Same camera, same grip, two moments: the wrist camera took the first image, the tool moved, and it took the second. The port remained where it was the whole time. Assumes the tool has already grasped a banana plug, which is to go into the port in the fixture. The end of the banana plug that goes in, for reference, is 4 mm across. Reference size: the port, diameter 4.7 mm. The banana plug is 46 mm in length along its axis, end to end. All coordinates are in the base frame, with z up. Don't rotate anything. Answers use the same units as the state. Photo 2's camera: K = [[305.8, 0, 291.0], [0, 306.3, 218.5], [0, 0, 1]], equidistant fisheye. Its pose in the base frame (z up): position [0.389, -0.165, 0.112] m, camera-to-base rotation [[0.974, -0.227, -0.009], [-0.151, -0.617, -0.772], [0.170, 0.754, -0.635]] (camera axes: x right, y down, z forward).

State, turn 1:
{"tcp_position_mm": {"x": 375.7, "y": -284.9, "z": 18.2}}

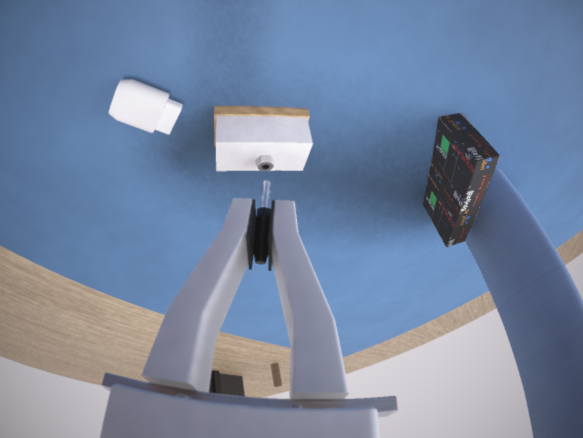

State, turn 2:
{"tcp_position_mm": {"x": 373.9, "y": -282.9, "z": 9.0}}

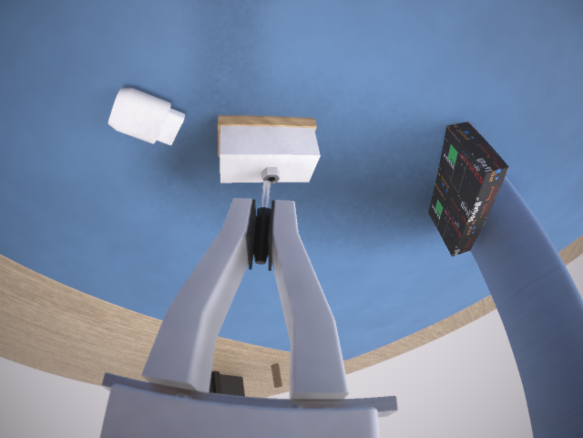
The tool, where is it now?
{"x": 373.9, "y": -282.9, "z": 9.0}
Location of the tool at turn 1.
{"x": 375.7, "y": -284.9, "z": 18.2}
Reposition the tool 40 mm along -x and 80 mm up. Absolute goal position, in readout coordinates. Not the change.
{"x": 333.9, "y": -282.9, "z": 89.0}
